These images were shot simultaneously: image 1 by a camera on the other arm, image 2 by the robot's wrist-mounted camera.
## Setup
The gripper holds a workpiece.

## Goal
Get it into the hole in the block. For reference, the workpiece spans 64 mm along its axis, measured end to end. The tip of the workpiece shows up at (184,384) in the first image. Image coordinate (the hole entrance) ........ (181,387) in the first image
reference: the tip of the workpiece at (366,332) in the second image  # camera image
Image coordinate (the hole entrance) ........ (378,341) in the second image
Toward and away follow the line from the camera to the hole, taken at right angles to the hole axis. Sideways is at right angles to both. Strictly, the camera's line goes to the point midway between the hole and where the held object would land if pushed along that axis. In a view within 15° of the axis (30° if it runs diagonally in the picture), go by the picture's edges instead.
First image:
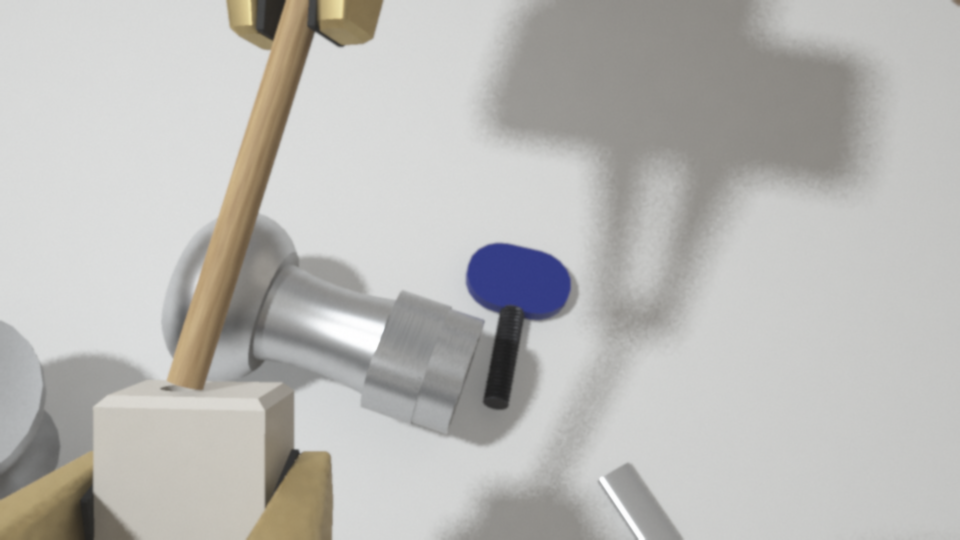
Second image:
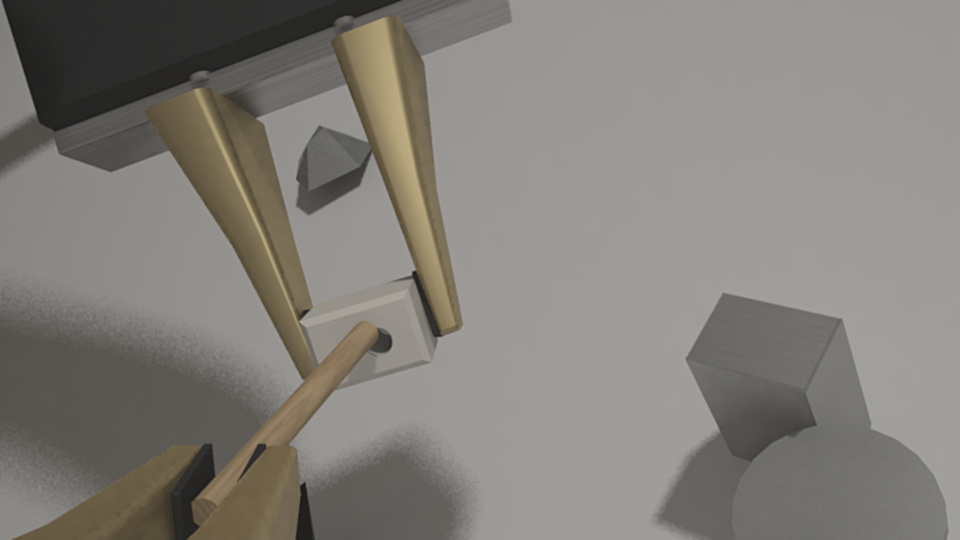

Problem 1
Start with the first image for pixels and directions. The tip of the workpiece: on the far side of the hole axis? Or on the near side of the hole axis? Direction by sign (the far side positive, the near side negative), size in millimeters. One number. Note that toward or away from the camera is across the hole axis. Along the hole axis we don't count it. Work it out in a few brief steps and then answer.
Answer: The first image: tip at (184,384), hole at (181,387)
The second image: tip at (366,332), hole at (378,341)
Let g be the gap along the axis, d the offset away from the first image's camera, and s the offset to the right in the first image
s ≈ 0.4 mm
In the first image it looks 0.4 mm out along the axis: 0.99 g + 0.16 d = 0.4
In the second image it looks -3.0 mm across the axis (right is positive): 0.92 d - 0.39 s = -3.0
Solving: g = 0.9 mm, d = -3.1 mm
=> -3.1
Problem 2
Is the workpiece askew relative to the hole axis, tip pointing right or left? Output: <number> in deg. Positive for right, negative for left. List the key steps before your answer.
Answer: Tip at (184,384)
50 mm back along its center line: (288,55)
If it were straight, that would be at (184,32)
The difference has a component of 104.3 px right
At about 7.2 px/mm, that's 104.3 / 7.2 = 14.5 mm
Its rear end leans asin(14.5 / 50) = 17° that way, so its tip points left
=> -17
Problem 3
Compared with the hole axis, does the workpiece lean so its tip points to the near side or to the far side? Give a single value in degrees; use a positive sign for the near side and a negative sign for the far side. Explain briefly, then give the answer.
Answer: If it were straight, the workpiece would be seen about 81° from end-on
It's seen about 82° from end-on
Its rear end leans 82 - 81 = 1° to the far side, so its tip points to the near side
=> +1
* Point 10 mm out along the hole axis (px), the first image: (181,319)
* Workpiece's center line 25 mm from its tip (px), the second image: (317,388)
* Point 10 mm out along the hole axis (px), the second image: (371,354)
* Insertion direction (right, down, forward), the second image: [0.02, -0.16, 0.99]
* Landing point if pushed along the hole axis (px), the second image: (367,331)
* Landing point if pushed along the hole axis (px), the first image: (184,391)
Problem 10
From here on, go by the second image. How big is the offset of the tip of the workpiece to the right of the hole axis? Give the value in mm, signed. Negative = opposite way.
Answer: -3.0
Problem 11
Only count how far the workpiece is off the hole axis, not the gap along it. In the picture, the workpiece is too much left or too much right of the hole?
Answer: Too much left
